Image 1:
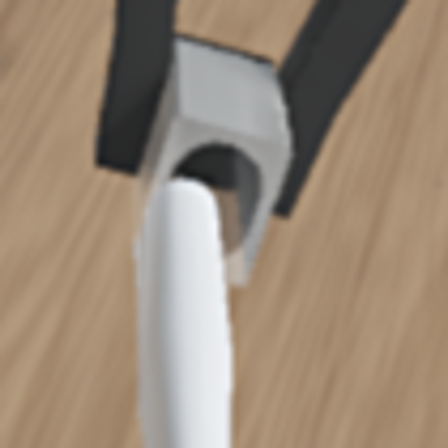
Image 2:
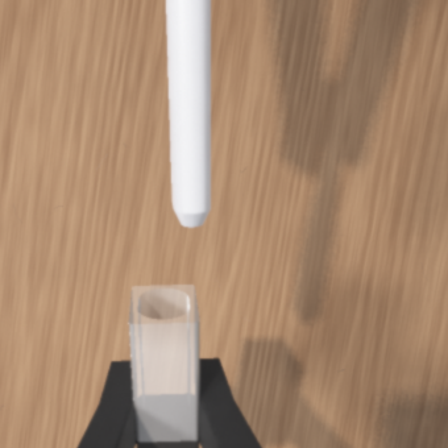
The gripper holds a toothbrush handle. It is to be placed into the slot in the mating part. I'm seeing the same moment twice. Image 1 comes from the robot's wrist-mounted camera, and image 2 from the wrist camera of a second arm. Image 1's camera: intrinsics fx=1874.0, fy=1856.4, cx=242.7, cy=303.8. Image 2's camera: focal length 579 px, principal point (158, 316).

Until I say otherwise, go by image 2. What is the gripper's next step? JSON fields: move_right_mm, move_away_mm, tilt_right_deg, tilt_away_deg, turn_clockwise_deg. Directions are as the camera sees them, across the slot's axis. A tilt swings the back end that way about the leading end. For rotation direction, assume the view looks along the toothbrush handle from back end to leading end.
{"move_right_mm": -7.2, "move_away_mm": 5.4, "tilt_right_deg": 1, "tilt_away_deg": 0, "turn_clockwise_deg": 2}

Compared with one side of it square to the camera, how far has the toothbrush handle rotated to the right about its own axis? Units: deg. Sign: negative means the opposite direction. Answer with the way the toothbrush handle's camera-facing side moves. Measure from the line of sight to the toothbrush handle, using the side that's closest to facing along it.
+4.8
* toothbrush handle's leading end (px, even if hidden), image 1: (175, 218)
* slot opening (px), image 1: (210, 202)
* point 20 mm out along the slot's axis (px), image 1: (214, 259)
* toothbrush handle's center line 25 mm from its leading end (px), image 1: (179, 300)
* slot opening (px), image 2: (163, 302)
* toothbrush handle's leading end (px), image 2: (191, 221)
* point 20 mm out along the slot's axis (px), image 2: (161, 229)
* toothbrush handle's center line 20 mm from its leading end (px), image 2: (190, 132)
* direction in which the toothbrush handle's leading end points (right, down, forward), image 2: [0.04, 0.89, 0.45]
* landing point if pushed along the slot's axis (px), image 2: (191, 311)
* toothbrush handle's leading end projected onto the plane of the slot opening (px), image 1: (174, 154)

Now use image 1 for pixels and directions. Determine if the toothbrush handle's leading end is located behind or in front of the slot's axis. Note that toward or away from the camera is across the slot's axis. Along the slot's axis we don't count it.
in front
